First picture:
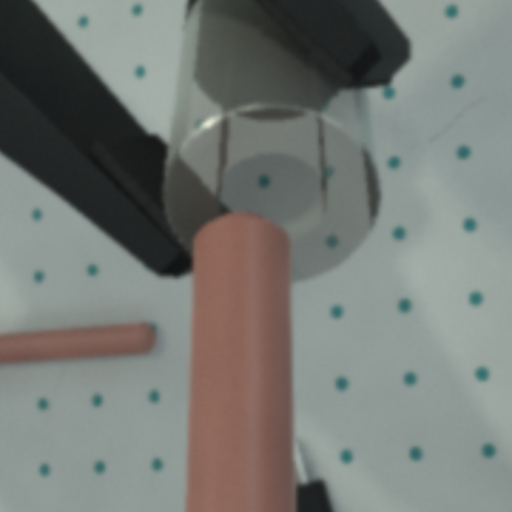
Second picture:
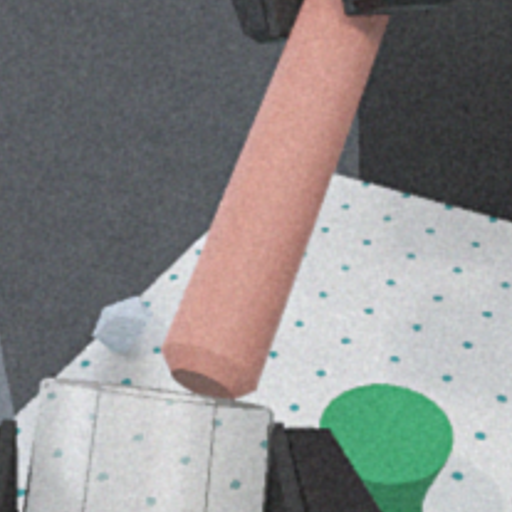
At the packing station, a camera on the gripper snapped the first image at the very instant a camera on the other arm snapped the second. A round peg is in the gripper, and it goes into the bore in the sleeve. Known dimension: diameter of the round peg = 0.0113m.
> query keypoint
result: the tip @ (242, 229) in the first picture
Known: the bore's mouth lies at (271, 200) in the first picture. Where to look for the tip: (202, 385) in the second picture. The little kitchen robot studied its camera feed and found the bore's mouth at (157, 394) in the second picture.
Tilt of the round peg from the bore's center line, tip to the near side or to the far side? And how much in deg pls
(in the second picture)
15° to the near side
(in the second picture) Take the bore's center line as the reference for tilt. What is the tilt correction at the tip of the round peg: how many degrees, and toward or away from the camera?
15° away from the camera
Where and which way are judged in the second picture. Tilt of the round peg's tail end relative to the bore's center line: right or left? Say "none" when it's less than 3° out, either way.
Right
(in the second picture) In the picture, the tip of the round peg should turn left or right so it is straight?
right
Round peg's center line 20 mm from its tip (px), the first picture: (241, 383)
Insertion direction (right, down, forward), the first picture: [0.01, -0.57, 0.82]
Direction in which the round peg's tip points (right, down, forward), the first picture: [0.00, -0.83, 0.56]
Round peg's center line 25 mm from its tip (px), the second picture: (274, 195)
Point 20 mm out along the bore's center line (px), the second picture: (178, 213)
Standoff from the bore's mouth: 1.5 mm
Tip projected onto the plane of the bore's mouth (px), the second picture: (200, 399)
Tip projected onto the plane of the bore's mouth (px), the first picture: (242, 222)
